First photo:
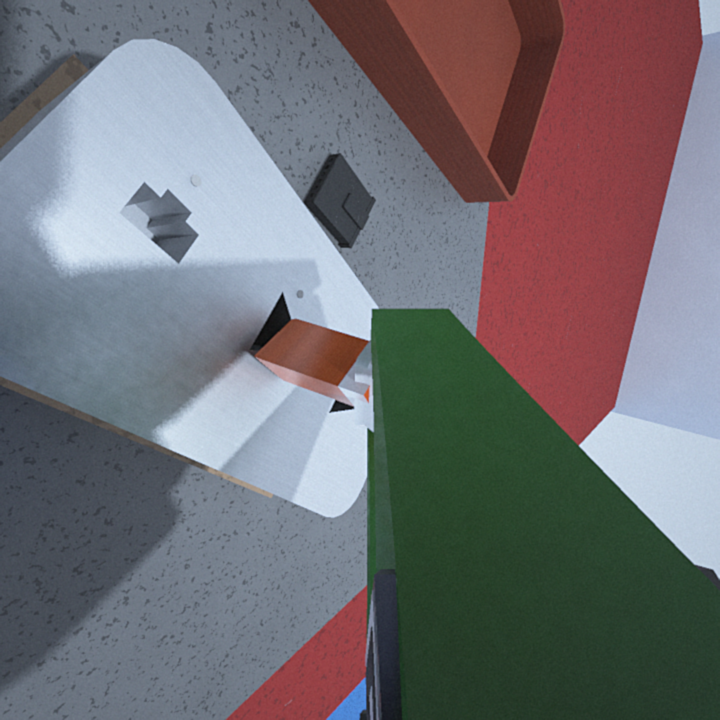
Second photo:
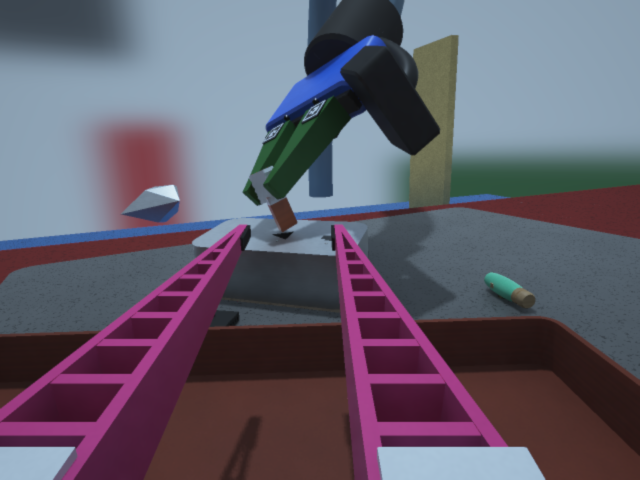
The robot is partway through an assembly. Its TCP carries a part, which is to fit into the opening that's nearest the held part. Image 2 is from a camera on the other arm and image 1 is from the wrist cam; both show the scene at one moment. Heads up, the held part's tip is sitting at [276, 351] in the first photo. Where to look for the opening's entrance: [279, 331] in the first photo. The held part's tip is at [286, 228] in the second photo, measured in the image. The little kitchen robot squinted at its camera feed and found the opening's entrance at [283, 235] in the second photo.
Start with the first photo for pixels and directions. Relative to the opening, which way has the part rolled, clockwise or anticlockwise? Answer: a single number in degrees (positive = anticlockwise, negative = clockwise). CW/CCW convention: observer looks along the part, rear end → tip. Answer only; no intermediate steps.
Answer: -25

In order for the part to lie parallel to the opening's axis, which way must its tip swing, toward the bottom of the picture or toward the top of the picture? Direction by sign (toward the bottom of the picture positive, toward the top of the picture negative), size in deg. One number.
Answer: 9

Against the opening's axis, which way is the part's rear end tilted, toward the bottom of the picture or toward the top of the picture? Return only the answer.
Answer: down

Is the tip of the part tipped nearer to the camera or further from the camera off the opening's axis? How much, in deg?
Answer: 18° nearer

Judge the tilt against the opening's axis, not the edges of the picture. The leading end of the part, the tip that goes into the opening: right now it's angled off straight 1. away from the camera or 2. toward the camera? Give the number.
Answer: 2

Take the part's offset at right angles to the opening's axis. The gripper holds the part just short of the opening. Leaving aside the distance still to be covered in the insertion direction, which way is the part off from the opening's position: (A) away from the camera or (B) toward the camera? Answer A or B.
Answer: B

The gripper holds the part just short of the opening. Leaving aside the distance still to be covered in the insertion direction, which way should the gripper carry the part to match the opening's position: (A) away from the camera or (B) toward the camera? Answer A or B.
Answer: A
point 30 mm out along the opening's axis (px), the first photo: [387, 343]
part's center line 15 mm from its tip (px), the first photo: [336, 371]
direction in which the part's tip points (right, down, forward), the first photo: [-0.90, -0.29, 0.32]
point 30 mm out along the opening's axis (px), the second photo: [279, 191]
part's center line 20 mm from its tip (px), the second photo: [274, 201]
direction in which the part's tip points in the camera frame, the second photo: [0.39, 0.89, 0.22]
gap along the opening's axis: 2.8 mm
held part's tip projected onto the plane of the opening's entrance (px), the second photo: [286, 232]
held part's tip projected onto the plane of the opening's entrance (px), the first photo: [268, 350]

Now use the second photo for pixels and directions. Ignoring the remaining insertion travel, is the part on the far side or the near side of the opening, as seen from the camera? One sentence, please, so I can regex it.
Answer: It is on the far side.

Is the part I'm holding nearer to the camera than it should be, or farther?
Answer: It's farther than it should be.
